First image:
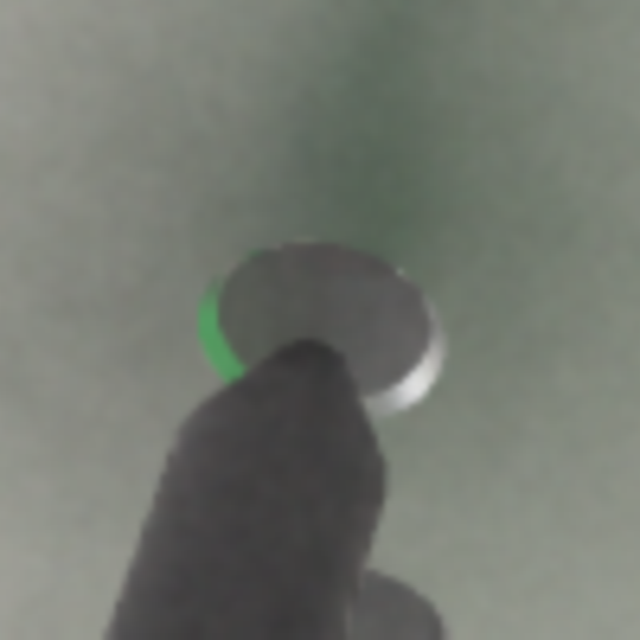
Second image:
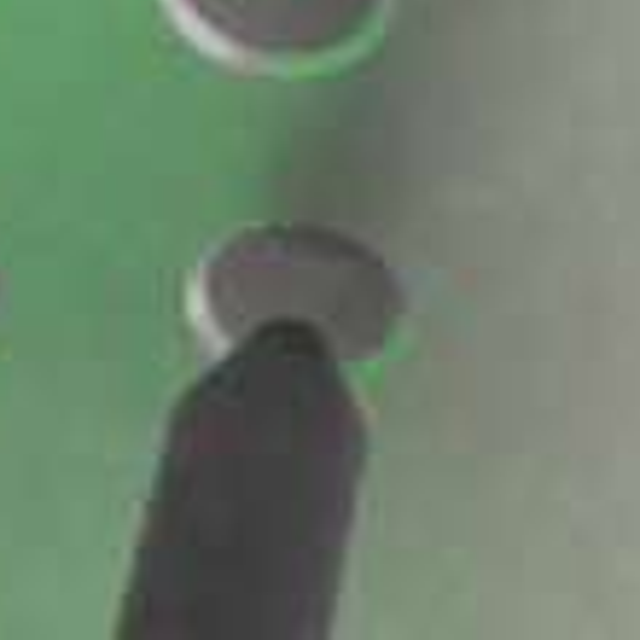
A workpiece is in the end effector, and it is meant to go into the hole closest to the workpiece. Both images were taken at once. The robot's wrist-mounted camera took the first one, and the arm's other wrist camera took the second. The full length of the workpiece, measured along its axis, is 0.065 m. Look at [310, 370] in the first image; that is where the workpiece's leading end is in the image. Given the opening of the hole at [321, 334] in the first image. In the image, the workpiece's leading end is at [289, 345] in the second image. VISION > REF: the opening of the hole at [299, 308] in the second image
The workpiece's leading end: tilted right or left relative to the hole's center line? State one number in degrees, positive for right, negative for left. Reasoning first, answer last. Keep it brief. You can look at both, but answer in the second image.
Leading end at [289, 345]
10 mm back along its center line: [237, 574]
If it were straight, that would be at [225, 569]
The difference has a component of 12.2 px right
At about 30.36 px/mm, that's 12.2 / 30.36 = 0.4 mm
Its back end leans asin(0.4 / 10) = 2° that way, so its leading end points left
=> -2
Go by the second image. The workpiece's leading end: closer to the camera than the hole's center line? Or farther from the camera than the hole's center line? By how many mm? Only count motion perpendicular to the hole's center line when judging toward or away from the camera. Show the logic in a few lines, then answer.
The second image: leading end at [289, 345], hole at [299, 308]
The first image: leading end at [310, 370], hole at [321, 334]
Let g be the gap along the axis, d the offset away from the second image's camera, and s the offset to the right in the second image
s ≈ 0.0 mm
In the second image it looks 1.3 mm out along the axis: 0.72 g + 0.69 d = 1.3
In the first image it looks 1.2 mm out along the axis: 0.73 g - 0.68 d - 0.02 s = 1.2
Solving: g = 1.7 mm, d = 0.1 mm
=> farther, 0.1 mm
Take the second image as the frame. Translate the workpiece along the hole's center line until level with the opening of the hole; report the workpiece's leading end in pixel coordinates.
[299, 310]
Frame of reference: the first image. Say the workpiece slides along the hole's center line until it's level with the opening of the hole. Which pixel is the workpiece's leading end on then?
[321, 331]
